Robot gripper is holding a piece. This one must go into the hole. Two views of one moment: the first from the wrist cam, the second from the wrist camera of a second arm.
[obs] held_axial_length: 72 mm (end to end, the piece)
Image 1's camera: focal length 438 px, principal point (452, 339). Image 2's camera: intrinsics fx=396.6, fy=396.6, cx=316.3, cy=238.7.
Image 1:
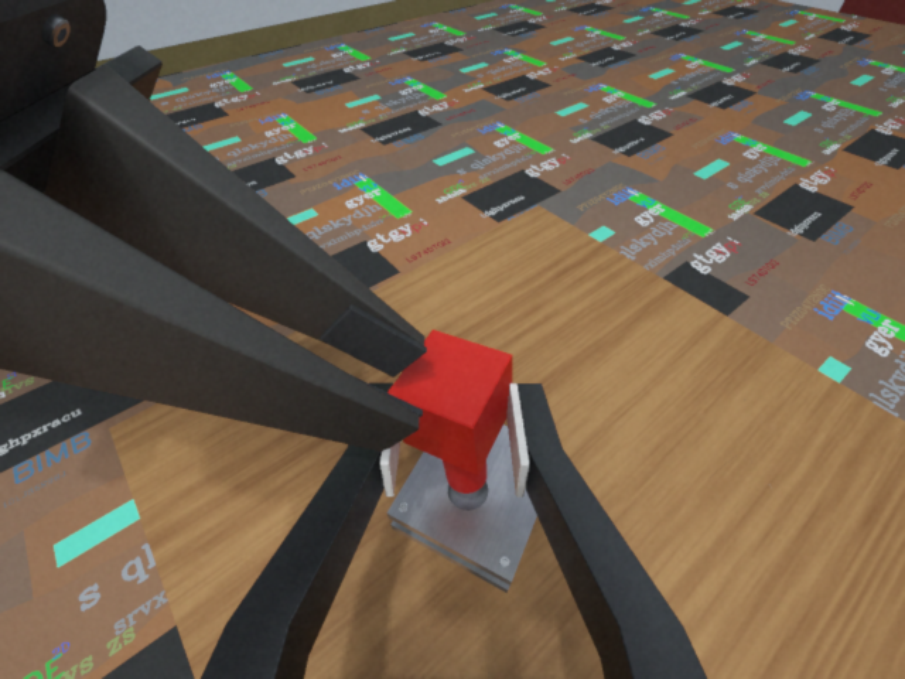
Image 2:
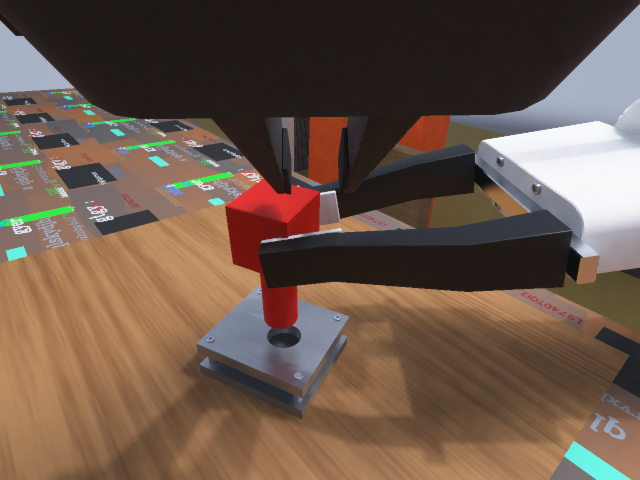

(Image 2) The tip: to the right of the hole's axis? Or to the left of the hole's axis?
Left

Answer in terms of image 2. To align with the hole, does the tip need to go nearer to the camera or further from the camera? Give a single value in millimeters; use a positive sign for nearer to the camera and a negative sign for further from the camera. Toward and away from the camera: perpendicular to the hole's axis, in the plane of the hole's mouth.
-1

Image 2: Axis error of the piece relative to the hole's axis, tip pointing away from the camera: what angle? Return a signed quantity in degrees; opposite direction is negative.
4.9

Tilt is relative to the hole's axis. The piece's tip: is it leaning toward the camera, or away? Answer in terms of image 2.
away

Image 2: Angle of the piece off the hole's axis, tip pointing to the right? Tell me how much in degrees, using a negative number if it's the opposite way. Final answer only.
2.0

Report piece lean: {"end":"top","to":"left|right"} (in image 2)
{"end":"top","to":"left"}

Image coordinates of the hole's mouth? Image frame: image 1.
(467, 489)

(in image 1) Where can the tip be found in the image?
(466, 473)

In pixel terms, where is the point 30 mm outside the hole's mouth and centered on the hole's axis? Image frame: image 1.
(469, 461)

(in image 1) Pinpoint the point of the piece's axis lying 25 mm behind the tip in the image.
(462, 445)

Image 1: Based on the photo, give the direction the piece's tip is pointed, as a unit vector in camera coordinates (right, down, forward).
[0.10, 0.67, 0.74]

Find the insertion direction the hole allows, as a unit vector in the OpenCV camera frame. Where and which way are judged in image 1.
[0.01, 0.65, 0.76]

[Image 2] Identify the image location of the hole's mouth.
(284, 335)

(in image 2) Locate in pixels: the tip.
(281, 316)

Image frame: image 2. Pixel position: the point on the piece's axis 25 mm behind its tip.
(278, 281)

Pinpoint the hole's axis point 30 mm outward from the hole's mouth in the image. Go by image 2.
(284, 292)

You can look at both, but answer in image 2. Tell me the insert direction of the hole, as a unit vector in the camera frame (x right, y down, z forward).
[-0.04, 0.87, 0.49]

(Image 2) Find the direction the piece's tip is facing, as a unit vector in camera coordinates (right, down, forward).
[-0.01, 0.83, 0.56]

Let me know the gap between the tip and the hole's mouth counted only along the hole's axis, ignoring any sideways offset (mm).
14

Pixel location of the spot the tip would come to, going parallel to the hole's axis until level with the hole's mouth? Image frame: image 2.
(281, 336)

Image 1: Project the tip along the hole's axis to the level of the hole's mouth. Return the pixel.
(466, 486)

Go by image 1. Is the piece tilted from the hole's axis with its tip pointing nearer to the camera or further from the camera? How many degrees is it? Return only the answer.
1.4° nearer

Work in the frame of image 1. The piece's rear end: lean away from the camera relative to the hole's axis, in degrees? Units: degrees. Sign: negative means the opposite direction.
1.4

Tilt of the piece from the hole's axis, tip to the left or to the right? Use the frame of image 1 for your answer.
Right
